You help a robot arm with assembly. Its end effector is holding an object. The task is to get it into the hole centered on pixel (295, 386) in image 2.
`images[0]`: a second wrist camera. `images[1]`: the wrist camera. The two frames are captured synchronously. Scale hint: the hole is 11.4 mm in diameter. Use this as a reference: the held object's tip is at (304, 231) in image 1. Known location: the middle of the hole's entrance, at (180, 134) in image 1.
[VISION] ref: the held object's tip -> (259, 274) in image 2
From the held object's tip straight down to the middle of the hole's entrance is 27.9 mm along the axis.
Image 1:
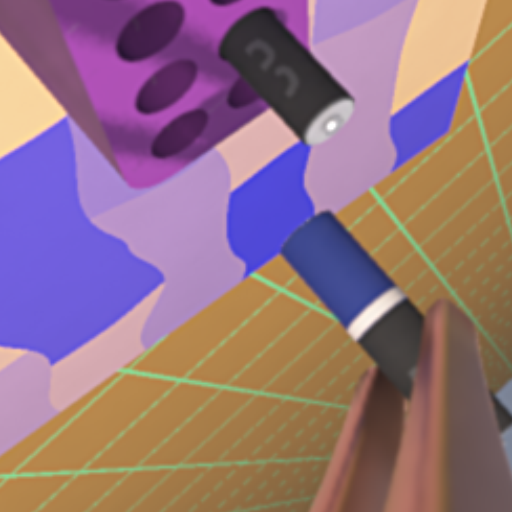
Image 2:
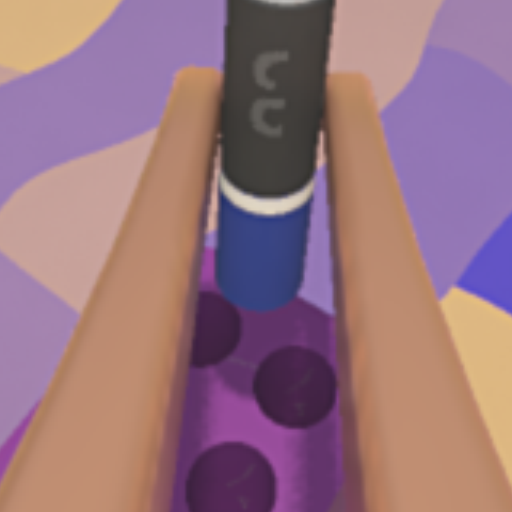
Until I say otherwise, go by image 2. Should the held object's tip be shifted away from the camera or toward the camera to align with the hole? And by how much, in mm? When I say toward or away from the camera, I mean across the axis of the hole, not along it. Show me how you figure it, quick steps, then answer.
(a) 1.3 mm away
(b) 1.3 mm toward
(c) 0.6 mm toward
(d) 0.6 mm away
Image 2: tip at (259, 274), hole at (295, 386)
Image 1: tip at (304, 231), hole at (180, 134)
Let g be the gap along the axis, d the offset away from image 2's camera, and s the offset to the right in image 2
s ≈ -5.2 mm
In image 2 it looks 11.4 mm out along the axis: 0.46 g + 0.89 d + 0.03 s = 11.4
In image 1 it looks 23.7 mm out along the axis: 0.9 g + 0.42 d + 0.13 s = 23.7
Solving: g = 27.7 mm, d = -1.3 mm
Answer: a

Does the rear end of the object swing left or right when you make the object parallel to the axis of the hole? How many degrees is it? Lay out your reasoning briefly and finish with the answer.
Tip at (259, 274)
30 mm back along its center line: (274, 82)
If it were straight, that would be at (263, 100)
The difference has a component of 9.1 px right
At about 9.98 px/mm, that's 9.1 / 9.98 = 0.9 mm
Its rear end leans asin(0.9 / 30) = 2° that way, so its tip points left
Answer: left, 2 degrees

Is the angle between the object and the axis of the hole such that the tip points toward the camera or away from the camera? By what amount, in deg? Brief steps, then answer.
If it were straight, the object would be seen about 33° from end-on
It's seen about 38° from end-on
Its rear end leans 38 - 33 = 5° away from the camera, so its tip points toward the camera
Answer: toward, 5 degrees
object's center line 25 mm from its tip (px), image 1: (409, 349)
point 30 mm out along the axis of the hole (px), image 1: (294, 263)
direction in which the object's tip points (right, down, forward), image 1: [-0.66, -0.73, 0.15]
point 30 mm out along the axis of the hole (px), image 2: (304, 255)
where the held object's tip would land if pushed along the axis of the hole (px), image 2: (255, 394)
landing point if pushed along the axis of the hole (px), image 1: (196, 110)
